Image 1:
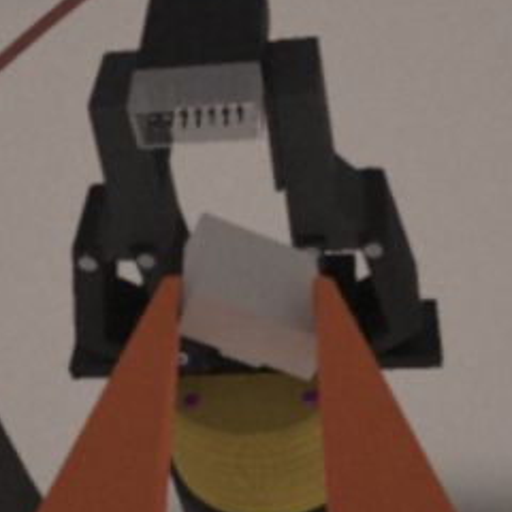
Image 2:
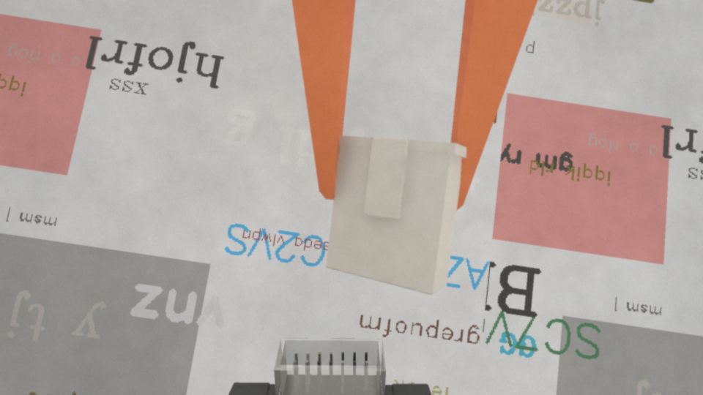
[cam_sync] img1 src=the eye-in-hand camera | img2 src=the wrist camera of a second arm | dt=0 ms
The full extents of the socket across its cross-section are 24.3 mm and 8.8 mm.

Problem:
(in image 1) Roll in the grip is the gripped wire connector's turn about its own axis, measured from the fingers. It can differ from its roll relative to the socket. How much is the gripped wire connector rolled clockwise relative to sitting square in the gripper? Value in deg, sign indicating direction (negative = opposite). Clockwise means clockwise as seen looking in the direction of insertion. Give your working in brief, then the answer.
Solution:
Across its leading end, its midline runs from (193, 228) to (305, 271)
Square in the fingers, that would run from (188, 250) to (312, 249)
So it's rolled about 25° clockwise
Answer: 25

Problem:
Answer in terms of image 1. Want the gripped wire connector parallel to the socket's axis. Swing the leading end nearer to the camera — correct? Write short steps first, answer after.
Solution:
If it were straight, the gripped wire connector would be seen about 50° from end-on
It's seen about 31° from end-on
Its tail end leans 50 - 31 = 19° nearer to the camera, so its leading end points further from the camera
Answer: Yes

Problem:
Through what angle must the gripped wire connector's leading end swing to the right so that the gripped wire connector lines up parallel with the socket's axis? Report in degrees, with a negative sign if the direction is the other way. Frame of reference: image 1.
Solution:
2

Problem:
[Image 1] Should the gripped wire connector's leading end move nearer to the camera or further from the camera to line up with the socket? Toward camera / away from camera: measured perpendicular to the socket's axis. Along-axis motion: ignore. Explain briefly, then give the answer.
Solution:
Image 1: leading end at (250, 250), socket at (196, 126)
Image 2: leading end at (384, 277), socket at (330, 352)
Let g be the gap along the axis, d the offset away from image 1's camera, and s the offset to the right in image 1
s ≈ 13.2 mm
In image 1 it looks 22.3 mm out along the axis: 0.67 g + 0.74 d - 0.04 s = 22.3
In image 2 it looks 14.5 mm out along the axis: 0.75 g - 0.64 d - 0.17 s = 14.5
Solving: g = 27.4 mm, d = 6.0 mm
Answer: Nearer

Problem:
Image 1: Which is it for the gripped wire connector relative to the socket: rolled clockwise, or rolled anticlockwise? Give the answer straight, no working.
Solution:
Clockwise

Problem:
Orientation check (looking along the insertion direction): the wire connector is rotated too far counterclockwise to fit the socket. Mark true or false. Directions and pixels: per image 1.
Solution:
False
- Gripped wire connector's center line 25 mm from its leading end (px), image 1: (253, 325)
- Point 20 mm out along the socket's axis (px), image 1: (187, 195)
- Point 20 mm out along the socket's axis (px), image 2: (330, 284)
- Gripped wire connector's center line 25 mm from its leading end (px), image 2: (399, 158)
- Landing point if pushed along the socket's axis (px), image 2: (379, 379)
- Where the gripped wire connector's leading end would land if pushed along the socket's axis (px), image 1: (256, 152)

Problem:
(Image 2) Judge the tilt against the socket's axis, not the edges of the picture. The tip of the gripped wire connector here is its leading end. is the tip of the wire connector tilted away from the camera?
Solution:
no

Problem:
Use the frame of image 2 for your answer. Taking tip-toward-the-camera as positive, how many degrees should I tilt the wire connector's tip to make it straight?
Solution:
-18 degrees

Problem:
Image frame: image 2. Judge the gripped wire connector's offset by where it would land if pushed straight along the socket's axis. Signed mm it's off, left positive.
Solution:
-11.9 mm

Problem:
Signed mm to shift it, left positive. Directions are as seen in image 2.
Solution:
11.9 mm

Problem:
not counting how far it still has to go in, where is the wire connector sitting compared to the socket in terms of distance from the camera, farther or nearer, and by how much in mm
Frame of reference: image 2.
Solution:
nearer, 8.2 mm

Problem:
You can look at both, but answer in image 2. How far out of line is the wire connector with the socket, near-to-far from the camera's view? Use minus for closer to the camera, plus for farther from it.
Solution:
-8.2 mm
